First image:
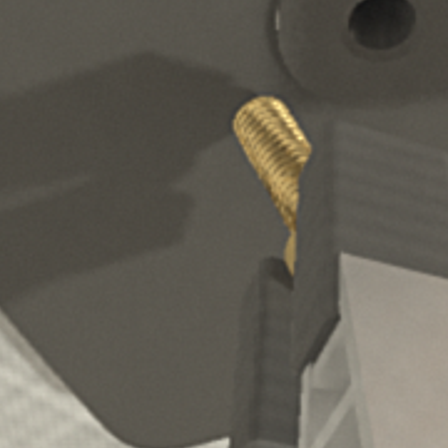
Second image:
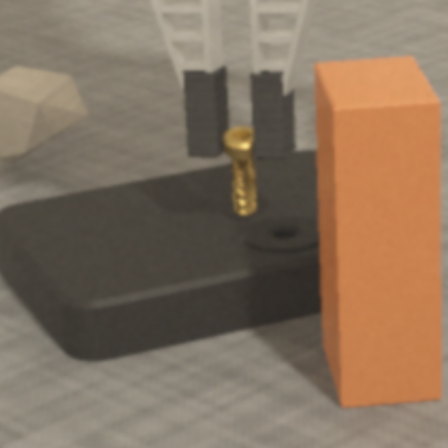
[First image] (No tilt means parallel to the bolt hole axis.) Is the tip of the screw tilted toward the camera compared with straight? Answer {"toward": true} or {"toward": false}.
{"toward": true}
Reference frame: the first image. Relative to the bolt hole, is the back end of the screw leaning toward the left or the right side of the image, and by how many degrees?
Toward the right side, 16 degrees
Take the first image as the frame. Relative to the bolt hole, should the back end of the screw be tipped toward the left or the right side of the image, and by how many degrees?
Toward the left side, 16 degrees
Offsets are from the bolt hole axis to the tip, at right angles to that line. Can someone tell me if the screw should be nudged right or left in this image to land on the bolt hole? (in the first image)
It should be nudged right.
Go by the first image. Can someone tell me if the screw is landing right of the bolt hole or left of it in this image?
It's landing left of it.
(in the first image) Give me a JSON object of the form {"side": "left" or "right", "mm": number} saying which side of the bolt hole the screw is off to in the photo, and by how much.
{"side": "left", "mm": 14}
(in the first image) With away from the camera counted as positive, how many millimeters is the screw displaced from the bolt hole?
7 mm
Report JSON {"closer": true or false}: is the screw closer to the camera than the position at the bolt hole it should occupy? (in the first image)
{"closer": false}
